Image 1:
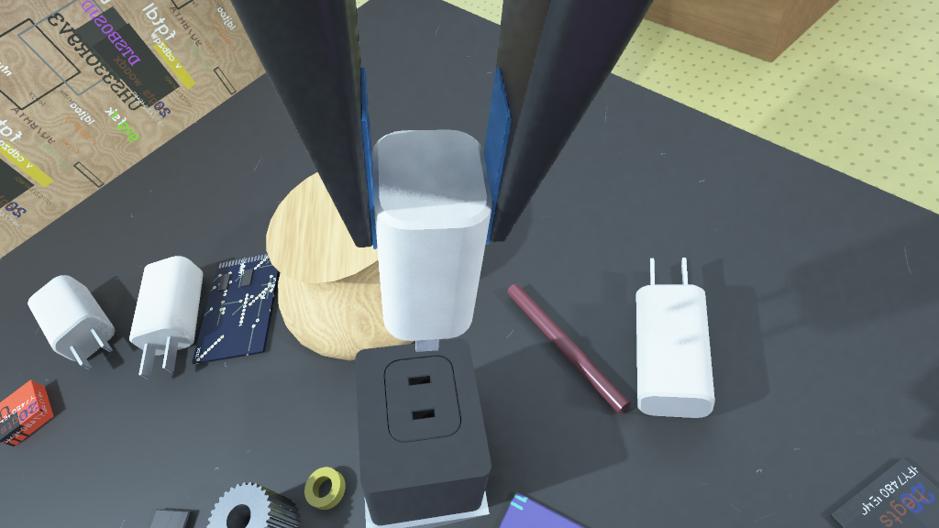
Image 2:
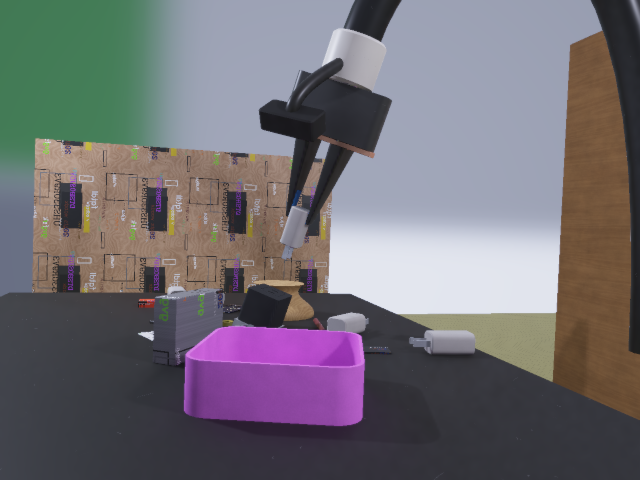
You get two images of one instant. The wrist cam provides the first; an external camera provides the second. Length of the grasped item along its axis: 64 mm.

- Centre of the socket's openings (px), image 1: (421, 396)
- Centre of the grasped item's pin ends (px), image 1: (425, 329)
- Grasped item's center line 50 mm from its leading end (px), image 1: (429, 218)
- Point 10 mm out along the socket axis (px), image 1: (421, 383)
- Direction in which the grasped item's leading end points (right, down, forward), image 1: [-0.08, 0.57, 0.82]
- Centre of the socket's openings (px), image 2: (273, 291)
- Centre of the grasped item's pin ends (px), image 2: (285, 258)
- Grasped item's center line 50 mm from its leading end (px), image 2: (299, 220)
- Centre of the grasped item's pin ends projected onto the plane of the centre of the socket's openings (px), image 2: (274, 291)
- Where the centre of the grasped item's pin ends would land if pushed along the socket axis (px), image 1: (425, 395)

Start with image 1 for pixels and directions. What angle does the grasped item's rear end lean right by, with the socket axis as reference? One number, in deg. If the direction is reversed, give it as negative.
1

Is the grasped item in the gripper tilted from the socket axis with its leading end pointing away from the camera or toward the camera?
Away

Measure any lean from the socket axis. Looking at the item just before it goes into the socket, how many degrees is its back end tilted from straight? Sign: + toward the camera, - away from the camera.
+3°

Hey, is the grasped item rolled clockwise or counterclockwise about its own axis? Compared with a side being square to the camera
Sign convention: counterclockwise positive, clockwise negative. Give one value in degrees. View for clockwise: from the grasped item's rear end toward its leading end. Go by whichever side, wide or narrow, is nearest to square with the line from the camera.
6

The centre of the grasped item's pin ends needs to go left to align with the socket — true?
Yes

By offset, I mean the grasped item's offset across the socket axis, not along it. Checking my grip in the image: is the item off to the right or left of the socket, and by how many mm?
Right, 1 mm

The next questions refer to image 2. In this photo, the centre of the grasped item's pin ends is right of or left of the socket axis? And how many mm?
Right, 1 mm

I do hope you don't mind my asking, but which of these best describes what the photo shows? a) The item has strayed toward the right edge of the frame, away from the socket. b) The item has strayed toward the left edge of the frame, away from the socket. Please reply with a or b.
a
